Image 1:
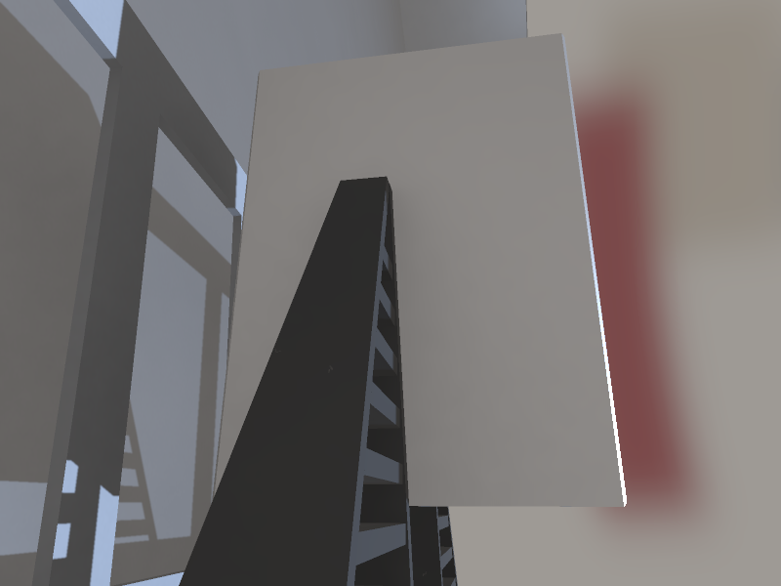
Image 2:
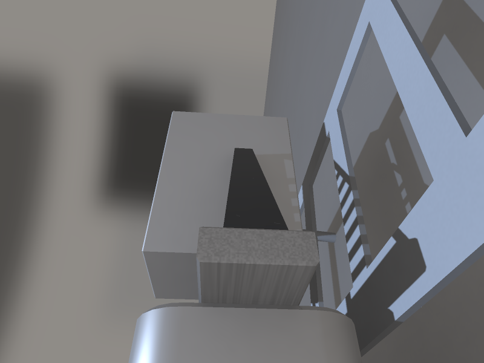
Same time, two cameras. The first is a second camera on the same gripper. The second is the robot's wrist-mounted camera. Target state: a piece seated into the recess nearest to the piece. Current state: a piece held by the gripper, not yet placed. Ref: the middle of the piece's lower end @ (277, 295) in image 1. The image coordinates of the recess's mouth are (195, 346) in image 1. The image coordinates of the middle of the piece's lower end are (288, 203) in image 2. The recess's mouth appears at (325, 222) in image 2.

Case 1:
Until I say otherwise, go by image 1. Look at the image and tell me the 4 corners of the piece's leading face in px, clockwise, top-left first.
(257, 70), (315, 177), (296, 505), (209, 505)
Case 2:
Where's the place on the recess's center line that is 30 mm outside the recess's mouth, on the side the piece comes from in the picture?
(407, 325)
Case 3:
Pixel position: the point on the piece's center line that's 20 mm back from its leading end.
(417, 287)
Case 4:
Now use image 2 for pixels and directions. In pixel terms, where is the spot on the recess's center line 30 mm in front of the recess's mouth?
(231, 212)
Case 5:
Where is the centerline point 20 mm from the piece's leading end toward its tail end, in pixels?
(227, 200)
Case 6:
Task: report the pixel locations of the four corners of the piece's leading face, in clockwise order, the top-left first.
(287, 117), (306, 257), (288, 302), (276, 170)
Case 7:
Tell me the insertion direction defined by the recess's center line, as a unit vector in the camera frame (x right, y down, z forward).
[0.99, 0.12, 0.03]
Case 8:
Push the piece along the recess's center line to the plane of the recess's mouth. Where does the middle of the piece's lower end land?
(323, 207)
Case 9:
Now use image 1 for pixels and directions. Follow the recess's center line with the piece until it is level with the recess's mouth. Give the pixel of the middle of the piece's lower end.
(197, 304)
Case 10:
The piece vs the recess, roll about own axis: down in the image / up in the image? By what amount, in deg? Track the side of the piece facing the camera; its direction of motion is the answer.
0.0 deg
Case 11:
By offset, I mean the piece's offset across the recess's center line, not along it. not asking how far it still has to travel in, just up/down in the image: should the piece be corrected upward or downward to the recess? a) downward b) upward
a
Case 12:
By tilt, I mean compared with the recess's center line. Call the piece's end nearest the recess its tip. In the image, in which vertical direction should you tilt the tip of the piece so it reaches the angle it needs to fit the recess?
Down
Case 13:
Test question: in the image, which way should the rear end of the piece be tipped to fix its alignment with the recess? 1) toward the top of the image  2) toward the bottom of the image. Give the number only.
1
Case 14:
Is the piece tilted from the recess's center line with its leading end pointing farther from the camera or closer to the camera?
Farther
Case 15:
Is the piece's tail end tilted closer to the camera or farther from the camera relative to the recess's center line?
Closer
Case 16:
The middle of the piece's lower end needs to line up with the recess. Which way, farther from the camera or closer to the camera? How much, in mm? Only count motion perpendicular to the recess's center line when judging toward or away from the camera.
2 mm closer
